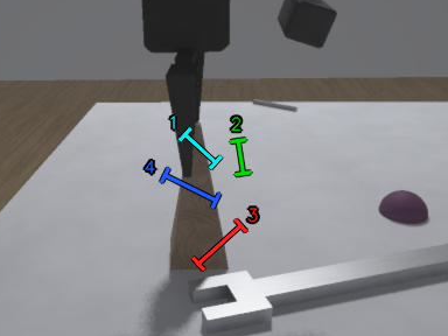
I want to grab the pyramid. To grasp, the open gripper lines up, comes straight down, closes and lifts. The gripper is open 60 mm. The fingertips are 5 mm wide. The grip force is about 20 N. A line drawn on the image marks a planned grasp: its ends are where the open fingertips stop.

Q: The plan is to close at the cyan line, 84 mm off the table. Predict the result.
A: It's held firmly, and lifts cleanly.
